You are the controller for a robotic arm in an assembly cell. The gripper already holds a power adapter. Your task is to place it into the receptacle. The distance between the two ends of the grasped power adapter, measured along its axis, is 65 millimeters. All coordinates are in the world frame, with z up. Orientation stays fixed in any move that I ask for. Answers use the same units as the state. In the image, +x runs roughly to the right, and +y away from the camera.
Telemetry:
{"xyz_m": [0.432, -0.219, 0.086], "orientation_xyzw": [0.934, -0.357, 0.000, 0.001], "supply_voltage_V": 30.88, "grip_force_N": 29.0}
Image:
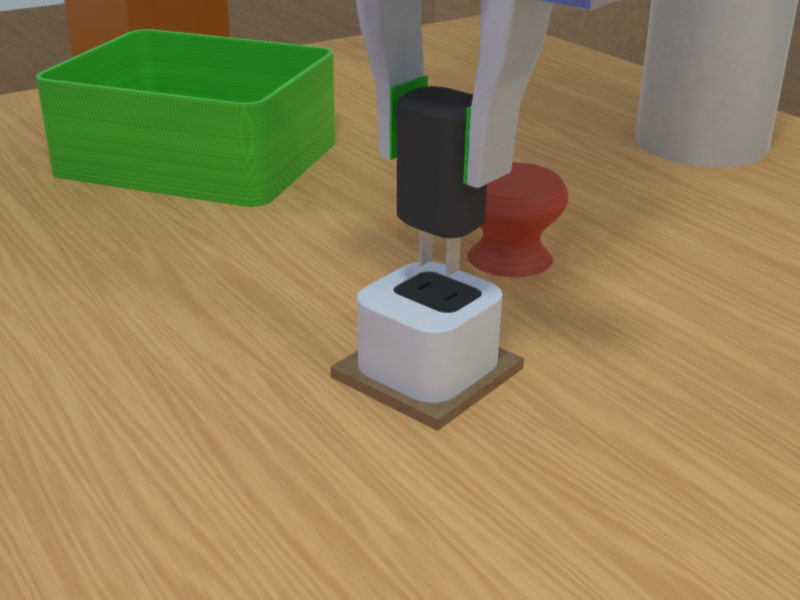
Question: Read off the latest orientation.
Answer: [0.934, -0.357, 0.000, 0.001]
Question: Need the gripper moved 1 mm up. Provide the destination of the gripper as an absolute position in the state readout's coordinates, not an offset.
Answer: [0.432, -0.219, 0.087]
